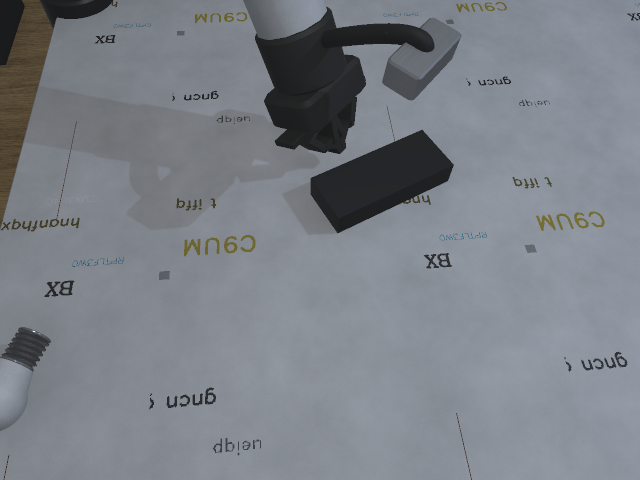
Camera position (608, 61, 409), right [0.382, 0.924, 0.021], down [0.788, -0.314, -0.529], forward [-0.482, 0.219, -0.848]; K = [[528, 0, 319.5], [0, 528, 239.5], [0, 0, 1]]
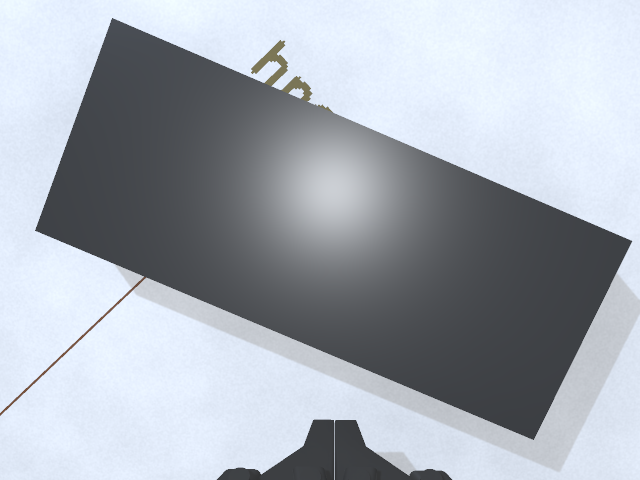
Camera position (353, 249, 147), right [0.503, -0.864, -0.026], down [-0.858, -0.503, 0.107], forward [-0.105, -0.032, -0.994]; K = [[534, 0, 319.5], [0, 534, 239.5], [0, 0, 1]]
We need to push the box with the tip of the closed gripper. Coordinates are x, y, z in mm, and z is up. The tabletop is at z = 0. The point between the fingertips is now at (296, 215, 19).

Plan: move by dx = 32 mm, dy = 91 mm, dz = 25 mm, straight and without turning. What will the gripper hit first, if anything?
Nothing
